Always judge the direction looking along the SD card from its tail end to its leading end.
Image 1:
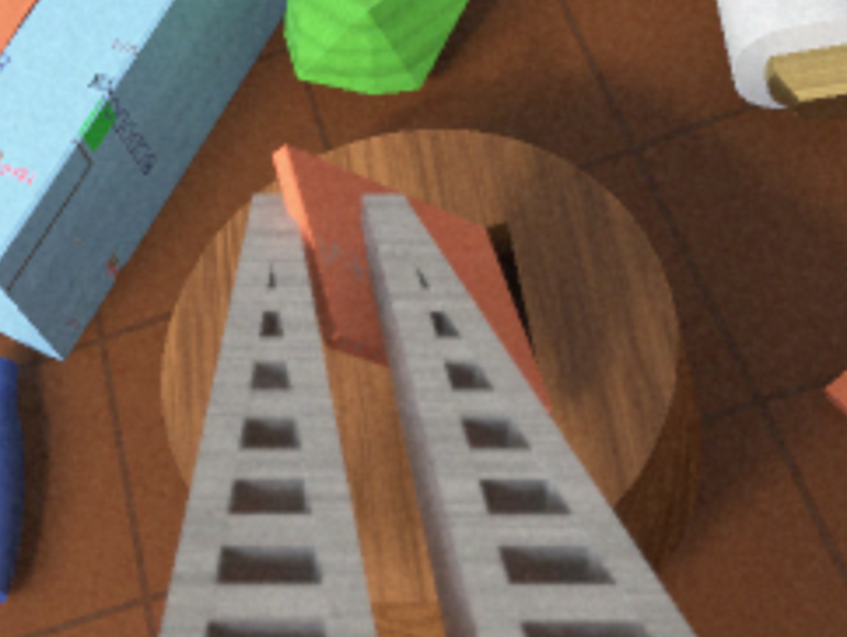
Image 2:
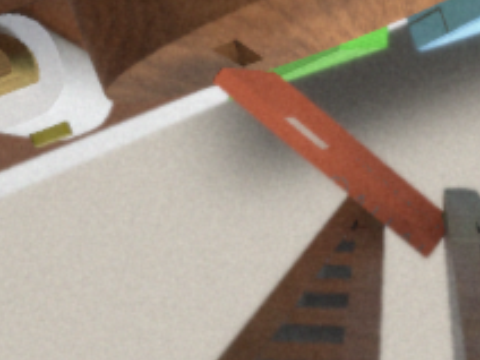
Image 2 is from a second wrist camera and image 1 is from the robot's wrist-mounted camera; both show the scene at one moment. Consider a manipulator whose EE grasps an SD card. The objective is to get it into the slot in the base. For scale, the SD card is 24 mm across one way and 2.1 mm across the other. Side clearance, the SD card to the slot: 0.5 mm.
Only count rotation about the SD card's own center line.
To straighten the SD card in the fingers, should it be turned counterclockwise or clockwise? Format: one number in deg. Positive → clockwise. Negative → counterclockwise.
13
